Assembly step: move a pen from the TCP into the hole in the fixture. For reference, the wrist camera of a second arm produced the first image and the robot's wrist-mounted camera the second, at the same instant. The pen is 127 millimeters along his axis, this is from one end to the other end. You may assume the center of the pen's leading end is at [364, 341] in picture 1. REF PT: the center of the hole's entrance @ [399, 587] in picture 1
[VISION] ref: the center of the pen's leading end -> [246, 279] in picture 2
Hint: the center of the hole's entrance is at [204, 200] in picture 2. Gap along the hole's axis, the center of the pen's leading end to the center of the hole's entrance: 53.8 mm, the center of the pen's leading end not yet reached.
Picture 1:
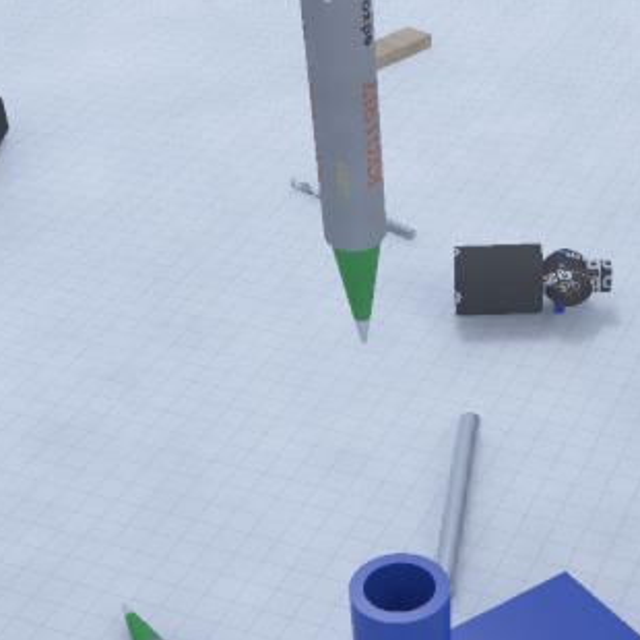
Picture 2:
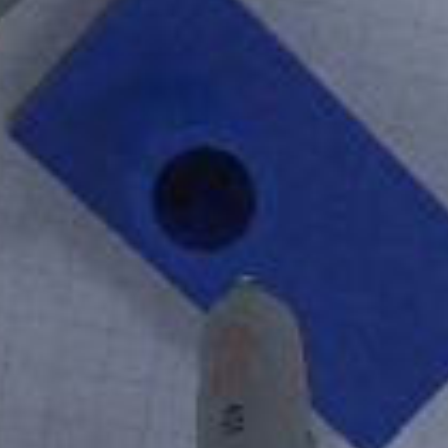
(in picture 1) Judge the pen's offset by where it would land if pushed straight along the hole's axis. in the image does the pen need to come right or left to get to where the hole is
right
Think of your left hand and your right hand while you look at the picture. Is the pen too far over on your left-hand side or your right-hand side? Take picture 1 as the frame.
It's too far over on the left-hand side.
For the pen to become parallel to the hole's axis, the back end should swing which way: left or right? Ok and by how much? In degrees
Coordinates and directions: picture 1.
Right, 1°
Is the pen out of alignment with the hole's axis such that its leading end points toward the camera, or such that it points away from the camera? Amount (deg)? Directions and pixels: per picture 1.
Away, 6°
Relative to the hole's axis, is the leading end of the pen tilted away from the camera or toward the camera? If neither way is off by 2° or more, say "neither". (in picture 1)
Away
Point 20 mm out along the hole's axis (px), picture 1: [395, 503]
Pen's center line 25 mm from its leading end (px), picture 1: [353, 207]
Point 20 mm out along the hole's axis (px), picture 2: [220, 236]
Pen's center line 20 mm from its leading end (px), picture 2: [249, 338]
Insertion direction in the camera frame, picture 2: [-0.19, -0.41, 0.89]
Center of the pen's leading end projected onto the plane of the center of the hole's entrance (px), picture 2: [197, 172]
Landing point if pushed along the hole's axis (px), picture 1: [380, 587]
